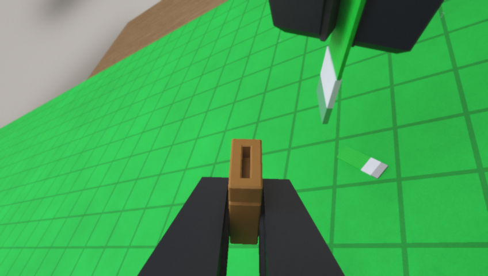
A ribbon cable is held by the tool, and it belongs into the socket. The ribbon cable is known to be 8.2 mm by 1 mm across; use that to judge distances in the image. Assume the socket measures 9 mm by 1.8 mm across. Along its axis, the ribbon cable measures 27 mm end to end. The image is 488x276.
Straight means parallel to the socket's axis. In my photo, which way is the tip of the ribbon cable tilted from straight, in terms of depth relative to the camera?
Away from the camera
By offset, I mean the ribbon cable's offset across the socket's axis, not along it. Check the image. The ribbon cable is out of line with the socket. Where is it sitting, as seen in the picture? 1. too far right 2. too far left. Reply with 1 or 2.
1
